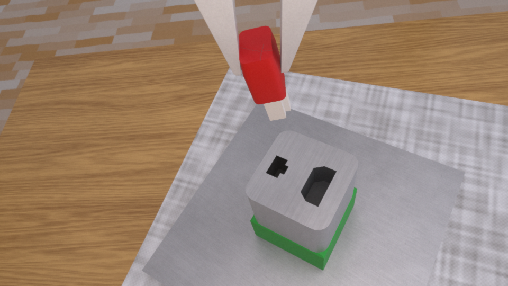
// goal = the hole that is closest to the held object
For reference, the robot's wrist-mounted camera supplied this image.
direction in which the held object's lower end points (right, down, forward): [0.25, 0.50, 0.83]
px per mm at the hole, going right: 1.9
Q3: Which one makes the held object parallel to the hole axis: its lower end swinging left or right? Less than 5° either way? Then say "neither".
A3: left
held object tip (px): (277, 108)
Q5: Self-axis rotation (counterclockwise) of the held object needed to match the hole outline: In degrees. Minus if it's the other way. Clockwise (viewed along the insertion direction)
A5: -32
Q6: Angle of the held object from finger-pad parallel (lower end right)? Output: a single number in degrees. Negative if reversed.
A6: 12
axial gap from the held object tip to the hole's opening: 51.2 mm
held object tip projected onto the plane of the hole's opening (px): (285, 168)
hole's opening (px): (276, 166)
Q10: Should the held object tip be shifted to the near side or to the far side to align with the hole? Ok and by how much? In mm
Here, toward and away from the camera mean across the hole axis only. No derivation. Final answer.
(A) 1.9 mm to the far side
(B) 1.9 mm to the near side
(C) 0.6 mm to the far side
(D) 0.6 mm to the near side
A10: A
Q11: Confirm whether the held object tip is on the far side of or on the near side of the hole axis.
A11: near side
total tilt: 7°
